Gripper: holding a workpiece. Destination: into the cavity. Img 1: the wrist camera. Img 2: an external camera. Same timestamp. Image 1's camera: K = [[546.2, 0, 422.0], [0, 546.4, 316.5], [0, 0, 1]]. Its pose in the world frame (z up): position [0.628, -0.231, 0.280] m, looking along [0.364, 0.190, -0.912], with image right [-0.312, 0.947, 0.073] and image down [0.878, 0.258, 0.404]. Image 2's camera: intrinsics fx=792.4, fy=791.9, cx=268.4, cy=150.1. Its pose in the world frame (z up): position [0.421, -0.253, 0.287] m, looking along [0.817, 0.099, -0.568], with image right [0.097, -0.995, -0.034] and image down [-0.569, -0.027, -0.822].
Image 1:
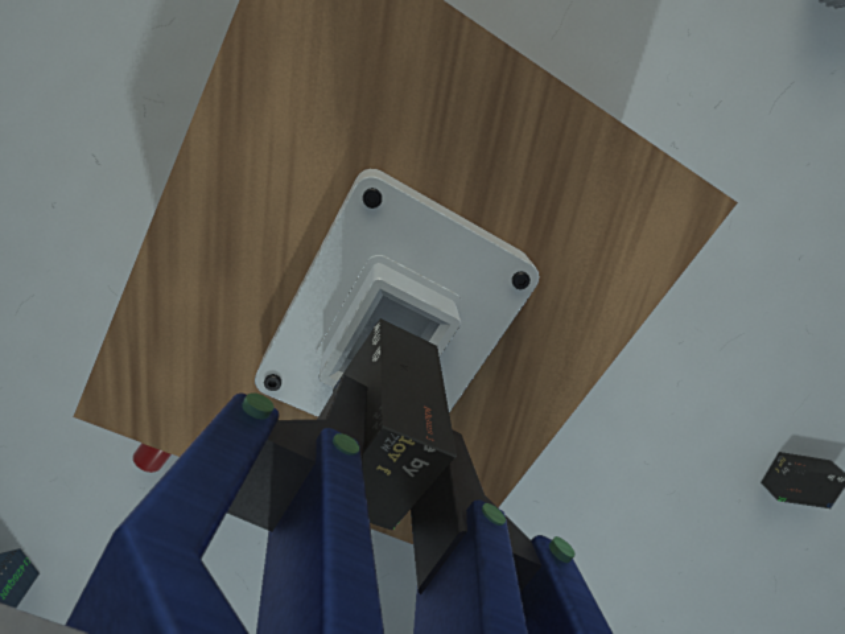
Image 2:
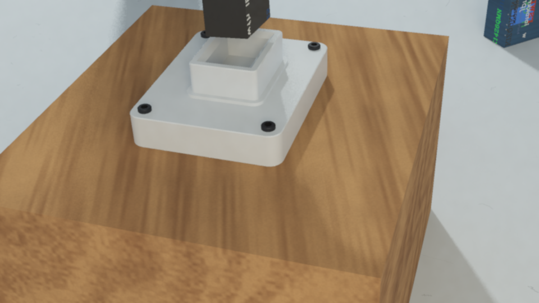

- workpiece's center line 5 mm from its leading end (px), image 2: (237, 14)
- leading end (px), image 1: (384, 366)
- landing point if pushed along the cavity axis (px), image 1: (384, 352)
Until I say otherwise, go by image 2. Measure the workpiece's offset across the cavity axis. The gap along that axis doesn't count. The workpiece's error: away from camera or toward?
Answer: Away from the camera.
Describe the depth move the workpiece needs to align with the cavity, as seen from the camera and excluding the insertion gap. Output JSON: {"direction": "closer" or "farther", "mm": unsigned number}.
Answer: {"direction": "closer", "mm": 0.6}
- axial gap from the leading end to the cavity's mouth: 7.9 mm
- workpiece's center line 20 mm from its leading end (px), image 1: (385, 418)
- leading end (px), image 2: (239, 27)
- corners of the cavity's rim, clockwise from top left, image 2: (226, 29), (268, 34), (247, 64), (203, 59)
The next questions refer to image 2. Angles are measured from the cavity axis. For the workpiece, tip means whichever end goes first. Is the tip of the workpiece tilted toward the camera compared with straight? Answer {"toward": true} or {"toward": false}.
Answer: {"toward": true}
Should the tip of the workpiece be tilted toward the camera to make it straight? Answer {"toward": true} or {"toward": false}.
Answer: {"toward": false}
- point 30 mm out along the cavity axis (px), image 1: (391, 413)
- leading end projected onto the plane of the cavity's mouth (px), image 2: (240, 45)
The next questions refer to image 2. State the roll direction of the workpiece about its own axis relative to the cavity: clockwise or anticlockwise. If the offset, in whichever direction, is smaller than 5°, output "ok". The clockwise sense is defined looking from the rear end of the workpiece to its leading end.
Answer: ok
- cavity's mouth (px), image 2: (236, 46)
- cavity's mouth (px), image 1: (388, 351)
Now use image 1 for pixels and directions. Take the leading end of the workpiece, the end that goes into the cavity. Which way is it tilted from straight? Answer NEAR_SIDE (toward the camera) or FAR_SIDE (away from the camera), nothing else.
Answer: NEAR_SIDE
